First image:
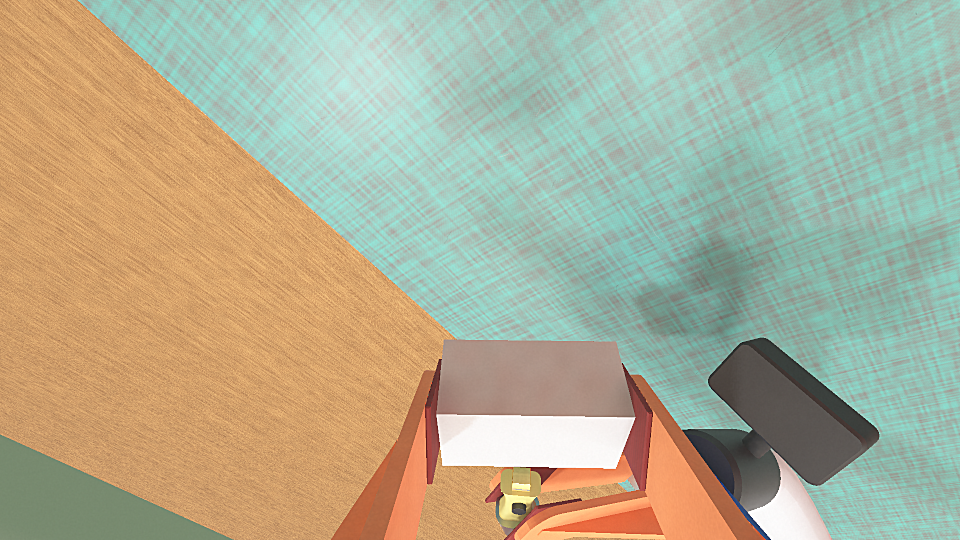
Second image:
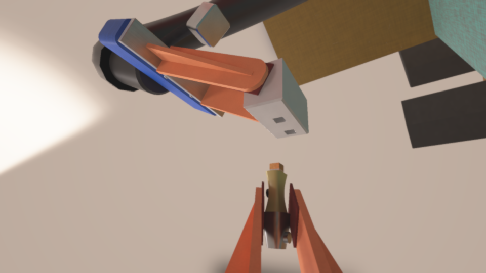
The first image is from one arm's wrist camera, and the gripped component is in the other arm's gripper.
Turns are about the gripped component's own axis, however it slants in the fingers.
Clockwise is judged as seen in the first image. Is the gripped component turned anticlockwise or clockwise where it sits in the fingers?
clockwise

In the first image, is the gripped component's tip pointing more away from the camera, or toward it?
toward
